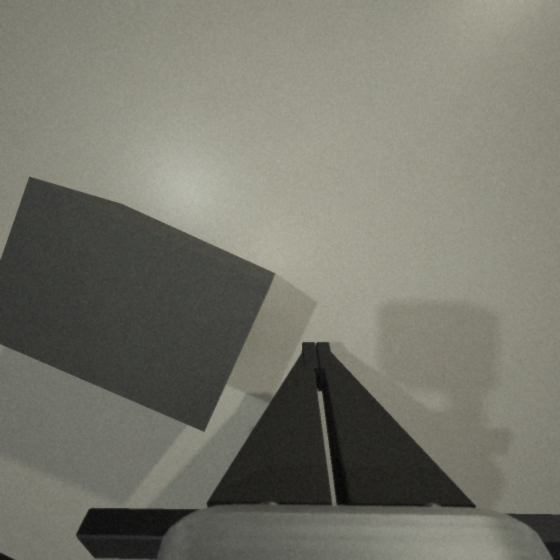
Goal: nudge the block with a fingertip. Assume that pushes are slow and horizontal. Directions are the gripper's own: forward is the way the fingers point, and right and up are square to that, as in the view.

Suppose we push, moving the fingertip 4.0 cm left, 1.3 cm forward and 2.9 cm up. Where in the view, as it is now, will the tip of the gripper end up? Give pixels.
(224, 283)

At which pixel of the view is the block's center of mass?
(155, 297)

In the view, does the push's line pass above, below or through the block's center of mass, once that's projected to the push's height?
Above it

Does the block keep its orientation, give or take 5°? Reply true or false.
false
